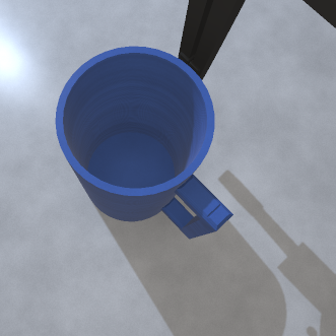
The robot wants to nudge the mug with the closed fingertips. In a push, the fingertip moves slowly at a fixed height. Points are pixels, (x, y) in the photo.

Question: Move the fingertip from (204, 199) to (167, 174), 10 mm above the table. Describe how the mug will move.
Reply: It slides, and turns counterclockwise by about 15° (seen from above).
